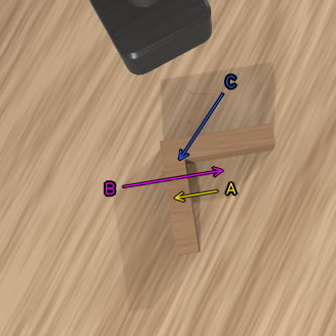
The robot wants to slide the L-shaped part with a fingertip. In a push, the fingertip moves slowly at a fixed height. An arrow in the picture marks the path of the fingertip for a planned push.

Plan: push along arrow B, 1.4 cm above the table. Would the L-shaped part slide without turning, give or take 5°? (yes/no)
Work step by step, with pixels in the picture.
The push goes from [123, 186] to [221, 170].
In the picture, it goes mostly right.
The center of mass is at [201, 173].
The push's line passes through the center of mass.
Pushing right, through the center of mass, slides it with almost no turn.
Answer: yes
